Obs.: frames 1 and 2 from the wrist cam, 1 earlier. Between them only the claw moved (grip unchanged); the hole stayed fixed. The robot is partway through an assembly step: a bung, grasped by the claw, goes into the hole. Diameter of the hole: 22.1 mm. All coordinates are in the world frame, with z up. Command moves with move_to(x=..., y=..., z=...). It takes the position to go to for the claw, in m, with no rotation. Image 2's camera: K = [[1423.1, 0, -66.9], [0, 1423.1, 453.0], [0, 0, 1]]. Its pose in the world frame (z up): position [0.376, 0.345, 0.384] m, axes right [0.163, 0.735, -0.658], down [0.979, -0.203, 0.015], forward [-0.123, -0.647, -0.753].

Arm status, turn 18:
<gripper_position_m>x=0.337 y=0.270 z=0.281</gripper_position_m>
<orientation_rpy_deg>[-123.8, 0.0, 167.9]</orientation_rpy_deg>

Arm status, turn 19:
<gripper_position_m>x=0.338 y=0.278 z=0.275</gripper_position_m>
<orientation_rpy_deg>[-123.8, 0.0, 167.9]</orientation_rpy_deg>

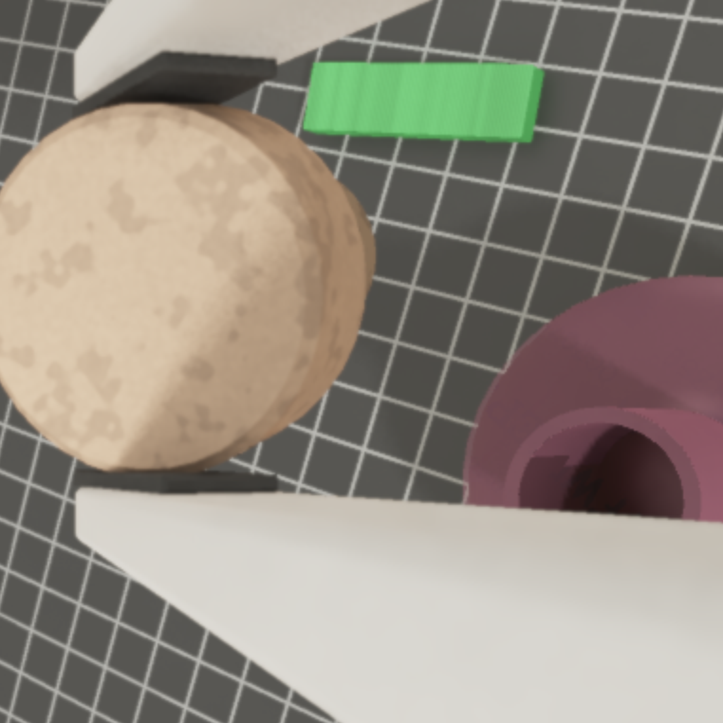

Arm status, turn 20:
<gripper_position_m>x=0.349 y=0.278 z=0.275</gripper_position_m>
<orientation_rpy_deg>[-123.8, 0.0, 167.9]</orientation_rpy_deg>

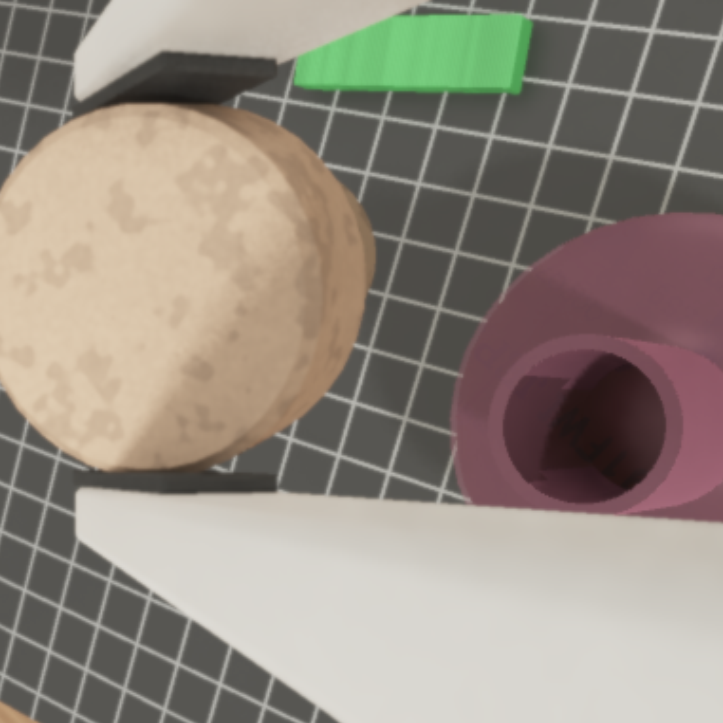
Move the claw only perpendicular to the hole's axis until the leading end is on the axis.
move_to(x=0.367, y=0.279, z=0.275)
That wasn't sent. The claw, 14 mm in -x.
move_to(x=0.335, y=0.278, z=0.275)
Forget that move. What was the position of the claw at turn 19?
x=0.338 y=0.278 z=0.275
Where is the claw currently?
x=0.349 y=0.278 z=0.275
